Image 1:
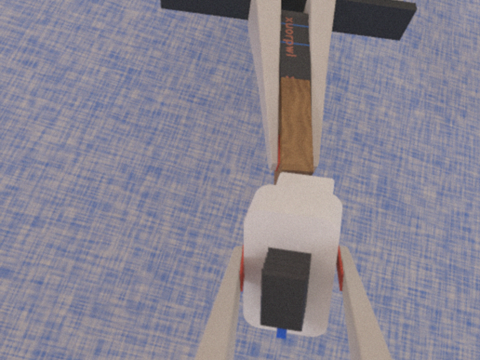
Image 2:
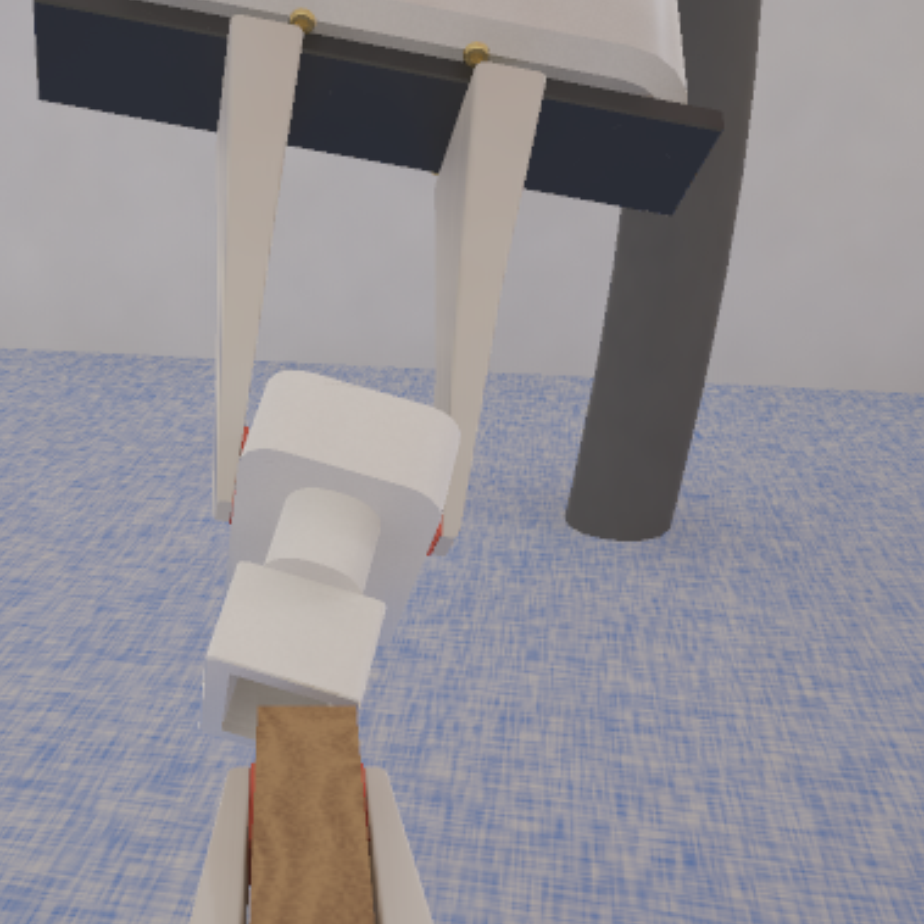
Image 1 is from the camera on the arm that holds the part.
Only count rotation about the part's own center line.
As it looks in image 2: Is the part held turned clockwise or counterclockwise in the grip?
counterclockwise

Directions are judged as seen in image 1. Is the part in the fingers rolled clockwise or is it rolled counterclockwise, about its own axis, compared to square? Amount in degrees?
3° clockwise

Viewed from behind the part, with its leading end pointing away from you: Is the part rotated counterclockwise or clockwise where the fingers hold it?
clockwise
